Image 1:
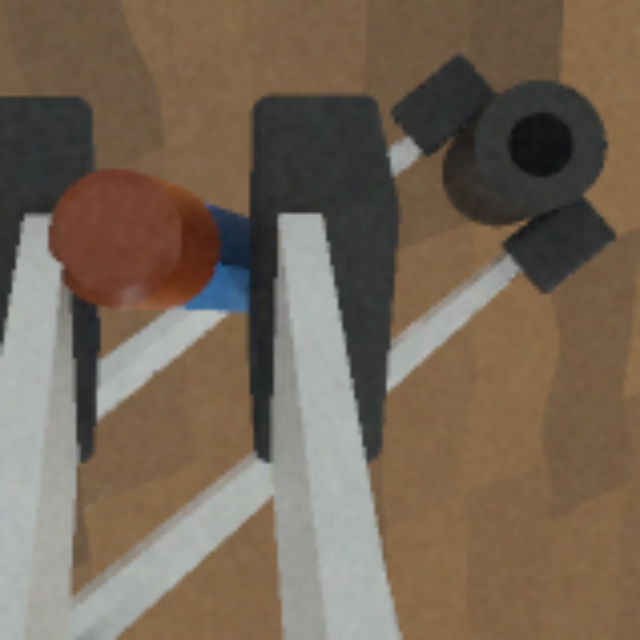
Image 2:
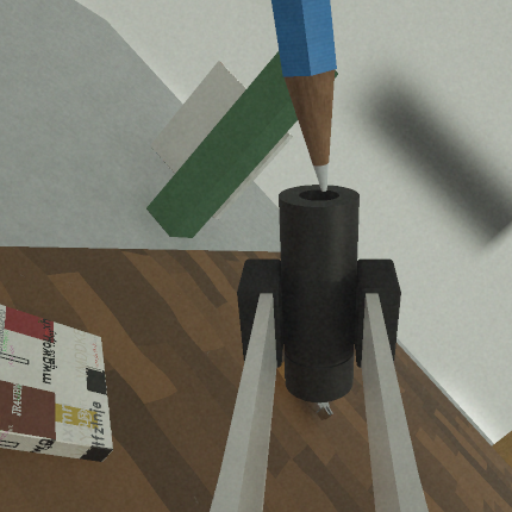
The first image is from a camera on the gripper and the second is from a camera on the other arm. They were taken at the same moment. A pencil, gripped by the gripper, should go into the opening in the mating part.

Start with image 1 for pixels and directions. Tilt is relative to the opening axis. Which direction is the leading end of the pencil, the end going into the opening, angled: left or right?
right
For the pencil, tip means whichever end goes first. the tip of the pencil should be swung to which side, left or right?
left
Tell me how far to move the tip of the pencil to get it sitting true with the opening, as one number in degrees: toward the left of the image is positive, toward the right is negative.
10°
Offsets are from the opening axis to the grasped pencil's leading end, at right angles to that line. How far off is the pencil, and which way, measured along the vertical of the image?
22.0 mm toward the bottom
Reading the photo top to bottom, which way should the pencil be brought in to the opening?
Toward the top
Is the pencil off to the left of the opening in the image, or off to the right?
It's off to the left.
